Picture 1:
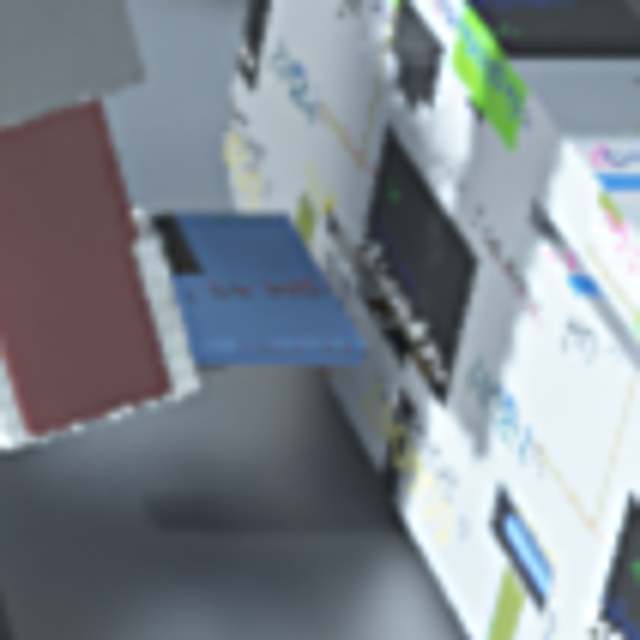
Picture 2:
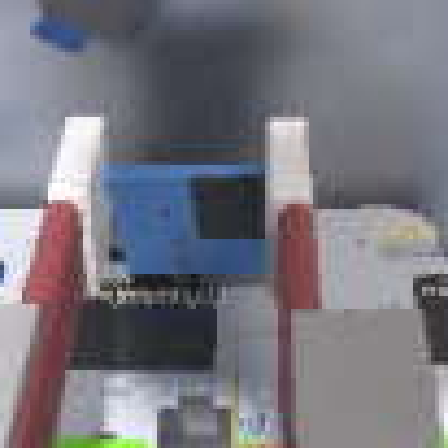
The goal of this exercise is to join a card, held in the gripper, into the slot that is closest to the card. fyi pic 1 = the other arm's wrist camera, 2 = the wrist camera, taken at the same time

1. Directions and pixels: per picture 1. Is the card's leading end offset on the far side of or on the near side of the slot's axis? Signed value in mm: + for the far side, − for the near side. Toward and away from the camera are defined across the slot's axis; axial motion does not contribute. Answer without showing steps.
0

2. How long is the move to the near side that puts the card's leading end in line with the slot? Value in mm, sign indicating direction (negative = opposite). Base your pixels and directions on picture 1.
0
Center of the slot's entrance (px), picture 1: (364, 287)
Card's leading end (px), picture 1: (325, 285)
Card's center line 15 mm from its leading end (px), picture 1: (183, 287)
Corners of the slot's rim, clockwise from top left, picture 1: (327, 210), (409, 346), (404, 368), (323, 231)
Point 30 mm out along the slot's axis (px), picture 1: (79, 292)
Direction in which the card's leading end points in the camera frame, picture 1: [0.98, 0.01, 0.19]
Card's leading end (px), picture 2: (198, 269)
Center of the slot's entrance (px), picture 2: (200, 278)
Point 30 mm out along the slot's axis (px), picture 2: (187, 190)
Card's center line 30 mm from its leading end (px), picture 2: (184, 177)
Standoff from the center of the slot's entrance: 4 mm
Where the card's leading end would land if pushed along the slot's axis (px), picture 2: (200, 280)
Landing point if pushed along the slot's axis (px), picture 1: (365, 284)
